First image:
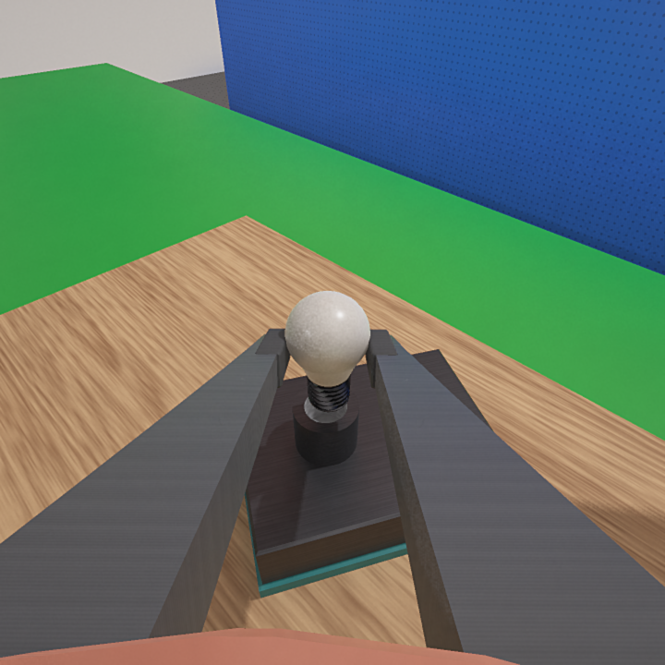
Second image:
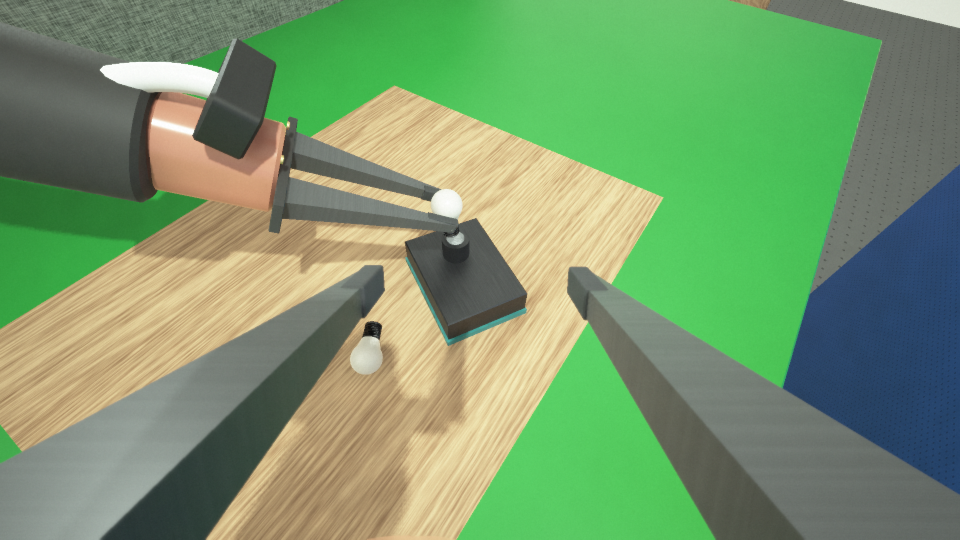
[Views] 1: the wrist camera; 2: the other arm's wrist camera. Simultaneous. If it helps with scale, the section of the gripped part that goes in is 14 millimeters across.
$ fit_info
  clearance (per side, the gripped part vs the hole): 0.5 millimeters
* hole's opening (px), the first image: (325, 405)
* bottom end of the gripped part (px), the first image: (328, 395)
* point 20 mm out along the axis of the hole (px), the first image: (325, 365)
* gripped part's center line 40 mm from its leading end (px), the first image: (327, 305)
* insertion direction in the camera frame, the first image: [-0.01, 0.75, 0.66]
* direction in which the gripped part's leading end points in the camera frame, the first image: [0.00, 0.69, 0.73]
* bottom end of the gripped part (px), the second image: (451, 231)
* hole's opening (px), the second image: (455, 238)
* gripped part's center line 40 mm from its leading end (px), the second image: (444, 194)
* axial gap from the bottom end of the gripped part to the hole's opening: 9 mm
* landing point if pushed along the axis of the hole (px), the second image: (451, 239)
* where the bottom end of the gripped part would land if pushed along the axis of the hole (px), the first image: (329, 414)

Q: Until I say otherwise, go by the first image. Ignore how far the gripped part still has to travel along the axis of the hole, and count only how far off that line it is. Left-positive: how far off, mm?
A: -1 mm

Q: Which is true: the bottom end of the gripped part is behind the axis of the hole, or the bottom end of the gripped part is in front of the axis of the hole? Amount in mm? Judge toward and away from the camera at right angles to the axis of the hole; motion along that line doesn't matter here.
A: in front, 4 mm

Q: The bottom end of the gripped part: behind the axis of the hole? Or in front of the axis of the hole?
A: in front

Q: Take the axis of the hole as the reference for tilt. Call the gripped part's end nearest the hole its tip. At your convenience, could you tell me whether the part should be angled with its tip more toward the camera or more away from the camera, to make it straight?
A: Toward

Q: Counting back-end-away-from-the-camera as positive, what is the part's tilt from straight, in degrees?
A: -5 degrees

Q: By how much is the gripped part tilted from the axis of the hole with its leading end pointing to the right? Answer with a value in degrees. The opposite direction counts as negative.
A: 1

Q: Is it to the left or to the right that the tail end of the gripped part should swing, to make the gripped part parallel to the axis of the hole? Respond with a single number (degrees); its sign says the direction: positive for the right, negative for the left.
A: 1

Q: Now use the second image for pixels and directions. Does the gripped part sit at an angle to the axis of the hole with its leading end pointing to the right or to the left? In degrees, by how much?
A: right, 5°

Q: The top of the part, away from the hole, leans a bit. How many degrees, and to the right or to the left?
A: 5° to the left
